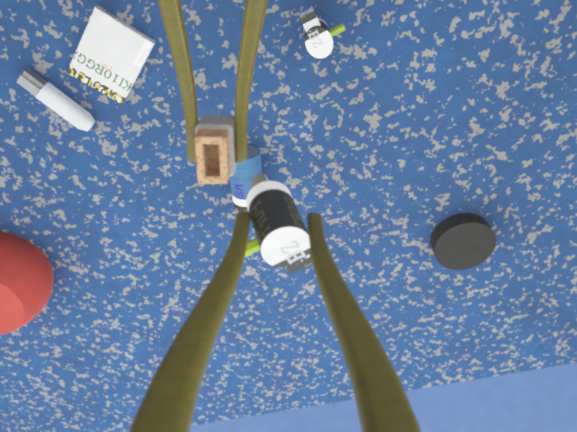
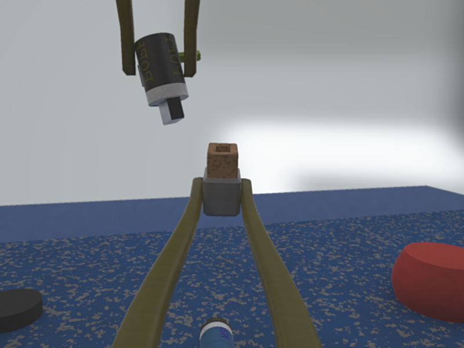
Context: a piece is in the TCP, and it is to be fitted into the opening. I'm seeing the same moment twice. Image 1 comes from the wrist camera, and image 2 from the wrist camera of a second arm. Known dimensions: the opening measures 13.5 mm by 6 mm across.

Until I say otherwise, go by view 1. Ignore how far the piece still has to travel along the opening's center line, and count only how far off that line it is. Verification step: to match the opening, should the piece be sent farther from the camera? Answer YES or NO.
NO
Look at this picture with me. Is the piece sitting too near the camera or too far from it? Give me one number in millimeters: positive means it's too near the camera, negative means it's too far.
-1.9 mm
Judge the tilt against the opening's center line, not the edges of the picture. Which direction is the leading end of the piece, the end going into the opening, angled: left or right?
left
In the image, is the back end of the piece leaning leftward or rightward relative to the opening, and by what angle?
Rightward, 17°
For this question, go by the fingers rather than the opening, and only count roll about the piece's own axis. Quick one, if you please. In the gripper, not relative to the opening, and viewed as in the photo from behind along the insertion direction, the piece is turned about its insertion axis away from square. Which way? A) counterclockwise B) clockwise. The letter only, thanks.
A
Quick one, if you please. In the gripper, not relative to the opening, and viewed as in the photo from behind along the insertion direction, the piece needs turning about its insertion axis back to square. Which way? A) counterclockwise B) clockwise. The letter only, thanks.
B
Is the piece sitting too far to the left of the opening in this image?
No
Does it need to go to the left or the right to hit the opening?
left
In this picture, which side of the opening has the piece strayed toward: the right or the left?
It has strayed toward the right.
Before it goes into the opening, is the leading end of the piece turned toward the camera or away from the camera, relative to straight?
toward
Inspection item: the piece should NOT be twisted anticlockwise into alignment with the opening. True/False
True
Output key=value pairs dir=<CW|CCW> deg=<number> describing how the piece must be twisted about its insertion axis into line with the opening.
dir=CW deg=25
